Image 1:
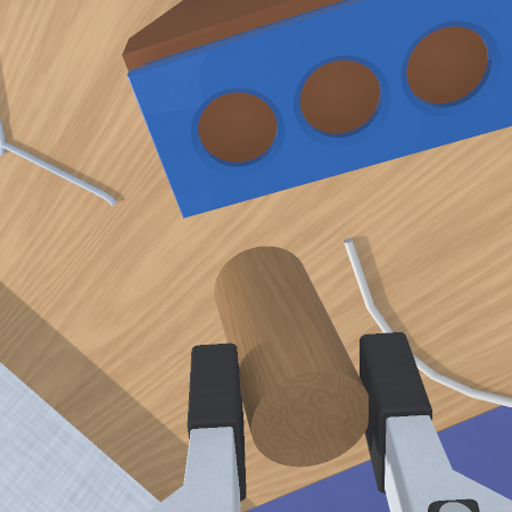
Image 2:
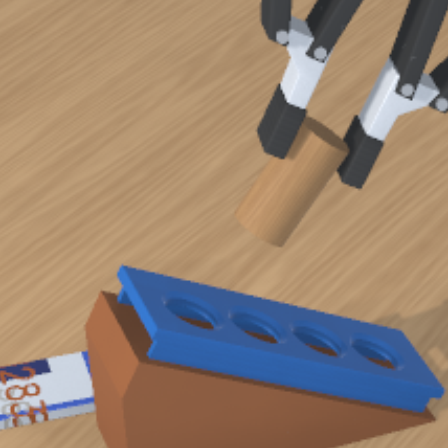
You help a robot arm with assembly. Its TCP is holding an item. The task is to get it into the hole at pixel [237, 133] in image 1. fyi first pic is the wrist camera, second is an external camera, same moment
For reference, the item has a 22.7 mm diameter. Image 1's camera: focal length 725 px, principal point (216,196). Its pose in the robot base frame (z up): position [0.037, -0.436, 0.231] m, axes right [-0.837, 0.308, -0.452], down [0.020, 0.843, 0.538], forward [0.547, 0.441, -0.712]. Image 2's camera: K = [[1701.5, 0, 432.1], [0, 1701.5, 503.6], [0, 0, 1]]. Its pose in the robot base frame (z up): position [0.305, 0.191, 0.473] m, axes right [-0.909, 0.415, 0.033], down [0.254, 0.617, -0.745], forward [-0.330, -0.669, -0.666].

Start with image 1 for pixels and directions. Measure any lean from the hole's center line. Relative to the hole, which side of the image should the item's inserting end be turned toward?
Right
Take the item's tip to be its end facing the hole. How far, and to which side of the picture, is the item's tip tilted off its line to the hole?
9° to the left
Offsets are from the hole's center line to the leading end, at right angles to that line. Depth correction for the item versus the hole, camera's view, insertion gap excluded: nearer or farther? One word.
nearer
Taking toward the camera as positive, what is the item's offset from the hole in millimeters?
-18.8 mm
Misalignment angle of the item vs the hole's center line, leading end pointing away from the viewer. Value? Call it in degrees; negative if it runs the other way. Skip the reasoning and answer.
1
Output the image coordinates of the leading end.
(261,287)
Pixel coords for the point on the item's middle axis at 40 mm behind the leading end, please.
(305,402)
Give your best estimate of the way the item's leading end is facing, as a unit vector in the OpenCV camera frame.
[-0.15, -0.43, 0.89]
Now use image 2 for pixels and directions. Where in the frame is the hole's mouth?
(193,310)
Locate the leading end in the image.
(259,228)
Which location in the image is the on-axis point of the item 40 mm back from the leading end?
(317,143)
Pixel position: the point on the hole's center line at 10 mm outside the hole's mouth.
(203,289)
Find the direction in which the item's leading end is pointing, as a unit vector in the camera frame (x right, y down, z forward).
[-0.58, 0.74, 0.34]
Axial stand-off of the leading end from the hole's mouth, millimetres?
50.4 mm
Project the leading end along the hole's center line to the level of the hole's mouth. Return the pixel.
(206,335)
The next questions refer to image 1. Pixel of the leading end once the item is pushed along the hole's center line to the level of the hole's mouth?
(253,190)
